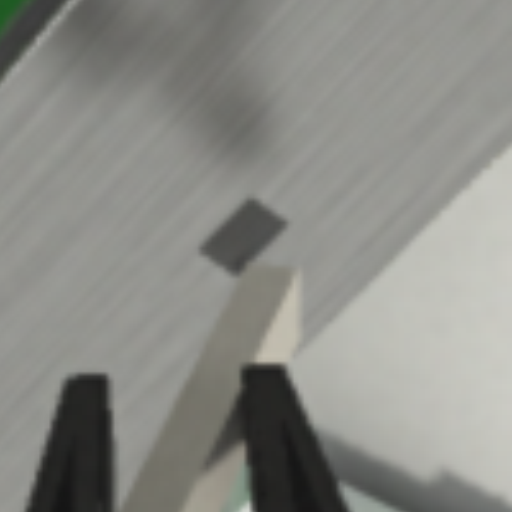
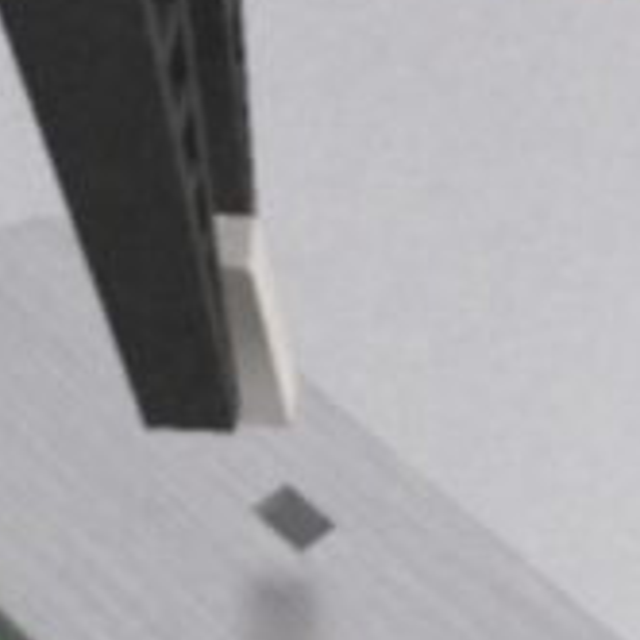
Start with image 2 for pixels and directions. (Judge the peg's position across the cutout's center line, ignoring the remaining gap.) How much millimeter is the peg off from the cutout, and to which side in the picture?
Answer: 2.4 mm to the left

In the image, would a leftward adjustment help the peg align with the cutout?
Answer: No

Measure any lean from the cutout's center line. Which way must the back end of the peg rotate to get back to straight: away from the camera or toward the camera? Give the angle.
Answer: Away from the camera, 20°

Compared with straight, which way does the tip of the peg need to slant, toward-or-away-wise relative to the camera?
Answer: Toward the camera

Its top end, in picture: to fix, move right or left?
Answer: right

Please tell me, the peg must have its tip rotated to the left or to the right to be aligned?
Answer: To the left.

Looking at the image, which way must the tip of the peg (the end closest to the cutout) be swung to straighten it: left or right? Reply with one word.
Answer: left

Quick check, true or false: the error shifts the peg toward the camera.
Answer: False

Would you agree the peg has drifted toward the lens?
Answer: No

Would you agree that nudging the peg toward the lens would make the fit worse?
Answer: No

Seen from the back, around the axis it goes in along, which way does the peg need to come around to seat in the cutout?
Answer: Clockwise

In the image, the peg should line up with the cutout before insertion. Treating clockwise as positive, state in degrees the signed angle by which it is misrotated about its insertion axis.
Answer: -42°
